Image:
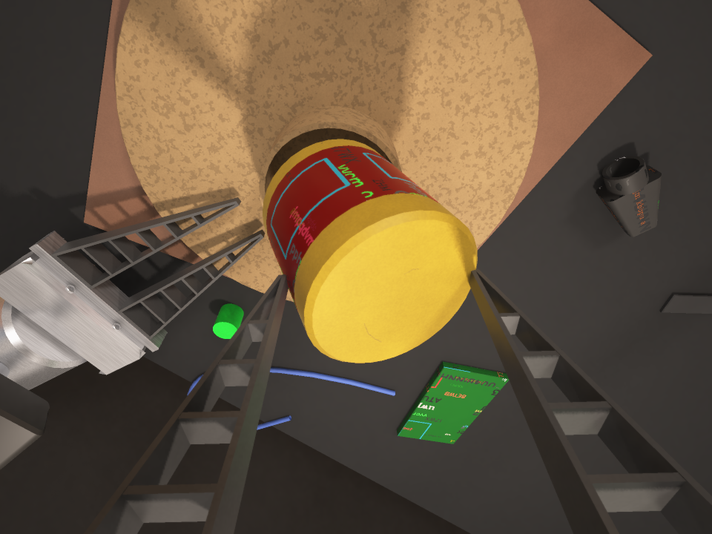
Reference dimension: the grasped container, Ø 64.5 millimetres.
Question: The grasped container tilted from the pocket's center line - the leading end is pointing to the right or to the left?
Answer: Left
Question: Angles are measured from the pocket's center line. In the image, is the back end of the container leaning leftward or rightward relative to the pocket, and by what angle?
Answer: Rightward, 22°
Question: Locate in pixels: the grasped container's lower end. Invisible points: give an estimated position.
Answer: [331, 207]
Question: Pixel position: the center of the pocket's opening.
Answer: [332, 196]
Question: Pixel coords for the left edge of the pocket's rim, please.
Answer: [264, 189]
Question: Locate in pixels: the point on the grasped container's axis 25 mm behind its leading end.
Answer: [351, 234]
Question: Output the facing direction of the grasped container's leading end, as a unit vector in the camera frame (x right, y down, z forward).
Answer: [-0.38, -0.57, 0.73]
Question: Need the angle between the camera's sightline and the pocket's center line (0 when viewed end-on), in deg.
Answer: 26
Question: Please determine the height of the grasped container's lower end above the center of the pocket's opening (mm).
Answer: 11.4
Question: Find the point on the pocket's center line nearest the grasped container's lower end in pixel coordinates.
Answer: [331, 207]
